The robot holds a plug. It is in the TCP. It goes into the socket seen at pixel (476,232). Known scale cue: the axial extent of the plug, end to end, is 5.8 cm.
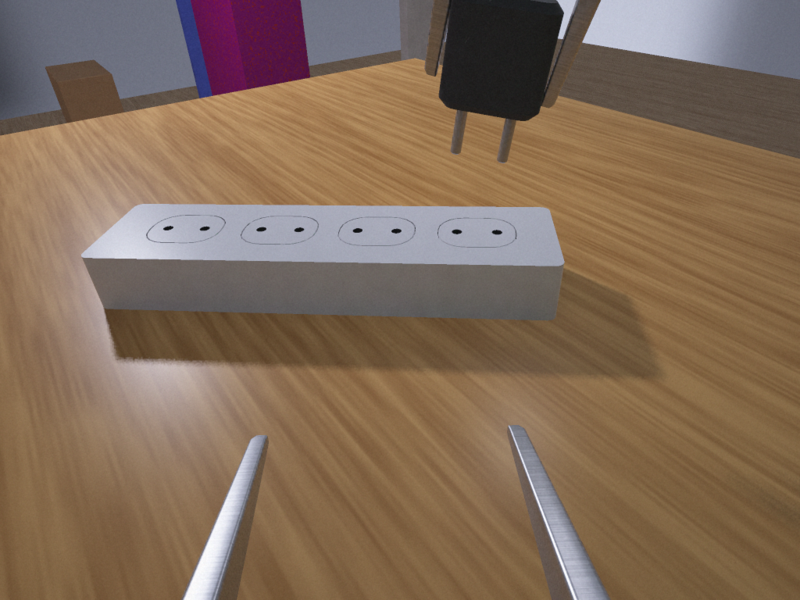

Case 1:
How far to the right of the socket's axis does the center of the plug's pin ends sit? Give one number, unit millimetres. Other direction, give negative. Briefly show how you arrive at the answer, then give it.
Leading end at (478, 157), socket at (476, 232)
Gap along the axis ≈ 43.5 mm
Pushed straight in, it lands at (473, 251)
Its miss has a component of 2.0 px to the left
Scale that way ≈ 2.17 px/mm
Offset = 2.0 / 2.17 = 0.9 mm
Answer: -0.9
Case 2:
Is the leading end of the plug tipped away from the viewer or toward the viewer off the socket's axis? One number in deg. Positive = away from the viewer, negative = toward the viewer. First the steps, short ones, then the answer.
If it were straight, the plug would be seen about 70° from end-on
It's seen about 69° from end-on
Its top leans 70 - 69 = 1° toward the viewer, so its leading end points away from the viewer
Answer: 1
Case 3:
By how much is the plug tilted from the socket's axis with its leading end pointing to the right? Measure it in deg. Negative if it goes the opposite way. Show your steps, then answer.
Leading end at (478, 157)
50 mm back along its center line: (504, 20)
If it were straight, that would be at (484, 18)
The difference has a component of 20.0 px to the right
At about 2.9 px/mm, that's 20.0 / 2.9 = 6.9 mm
Its top leans asin(6.9 / 50) = 8° that way, so its leading end points to the left
Answer: -8
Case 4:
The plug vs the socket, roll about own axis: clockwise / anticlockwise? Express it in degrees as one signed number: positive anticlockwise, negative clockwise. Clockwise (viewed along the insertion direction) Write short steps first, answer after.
Across its leading end, its midline runs from (450, 151) to (506, 162)
Matched to the socket, that would run from (449, 153) to (506, 161)
So it's rolled about 8° clockwise
Answer: -8
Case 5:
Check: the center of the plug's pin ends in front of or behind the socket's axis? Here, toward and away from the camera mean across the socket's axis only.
In front
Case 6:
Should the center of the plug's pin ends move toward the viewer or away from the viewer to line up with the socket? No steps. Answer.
Away
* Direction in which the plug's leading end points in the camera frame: [-0.10, 0.79, 0.60]
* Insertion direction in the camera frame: [0.03, 0.81, 0.58]
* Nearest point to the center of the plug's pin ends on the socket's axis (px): (481, 141)
